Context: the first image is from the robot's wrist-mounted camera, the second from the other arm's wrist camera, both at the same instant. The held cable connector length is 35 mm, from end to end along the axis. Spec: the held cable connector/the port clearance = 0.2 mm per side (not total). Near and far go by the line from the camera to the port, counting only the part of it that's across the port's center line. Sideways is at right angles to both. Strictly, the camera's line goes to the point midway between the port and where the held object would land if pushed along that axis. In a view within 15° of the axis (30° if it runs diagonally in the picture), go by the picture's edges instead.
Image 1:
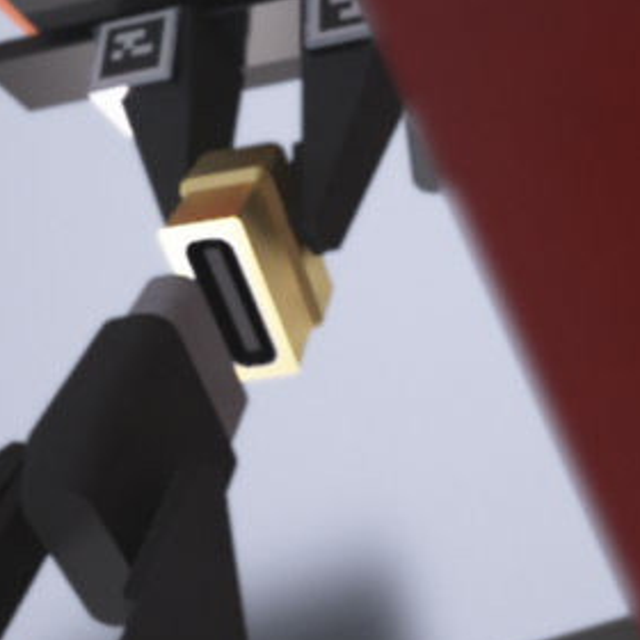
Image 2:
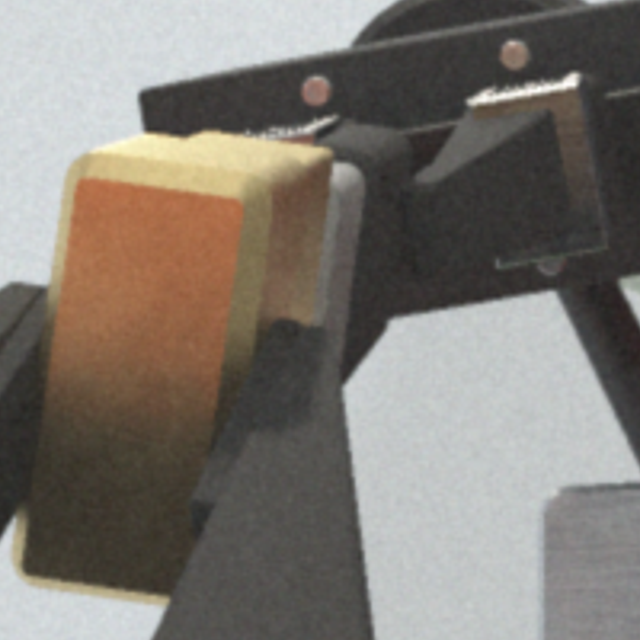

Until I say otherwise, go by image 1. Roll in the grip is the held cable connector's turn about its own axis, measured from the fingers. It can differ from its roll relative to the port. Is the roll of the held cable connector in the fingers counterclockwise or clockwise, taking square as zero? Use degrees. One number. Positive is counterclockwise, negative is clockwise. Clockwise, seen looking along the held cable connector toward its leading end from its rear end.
18
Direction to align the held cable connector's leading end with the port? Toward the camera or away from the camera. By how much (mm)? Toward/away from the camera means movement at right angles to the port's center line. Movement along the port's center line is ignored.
away, 3 mm
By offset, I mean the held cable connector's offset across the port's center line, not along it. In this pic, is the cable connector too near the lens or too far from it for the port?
Too near
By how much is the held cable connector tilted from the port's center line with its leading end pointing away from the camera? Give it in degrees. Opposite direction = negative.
0
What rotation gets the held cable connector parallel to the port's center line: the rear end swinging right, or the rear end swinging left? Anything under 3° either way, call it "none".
none
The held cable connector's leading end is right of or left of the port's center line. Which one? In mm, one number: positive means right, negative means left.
-2
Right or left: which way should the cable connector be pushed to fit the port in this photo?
It should be pushed to the right.
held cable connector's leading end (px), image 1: (199, 345)
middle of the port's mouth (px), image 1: (231, 304)
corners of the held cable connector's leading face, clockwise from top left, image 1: (140, 277), (193, 269), (254, 407), (205, 413)
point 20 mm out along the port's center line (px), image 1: (188, 394)
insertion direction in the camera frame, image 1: [0.09, -0.49, 0.87]
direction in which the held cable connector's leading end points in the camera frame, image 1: [0.09, -0.49, 0.87]
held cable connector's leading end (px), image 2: (291, 294)
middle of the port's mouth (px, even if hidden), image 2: (245, 298)
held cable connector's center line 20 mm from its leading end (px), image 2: (342, 250)
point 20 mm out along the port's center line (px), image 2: (308, 249)
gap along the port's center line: 14 mm
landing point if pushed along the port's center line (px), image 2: (246, 333)
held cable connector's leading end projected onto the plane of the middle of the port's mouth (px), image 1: (228, 287)
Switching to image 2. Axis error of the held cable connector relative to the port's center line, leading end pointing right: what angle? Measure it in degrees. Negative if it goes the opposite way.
0
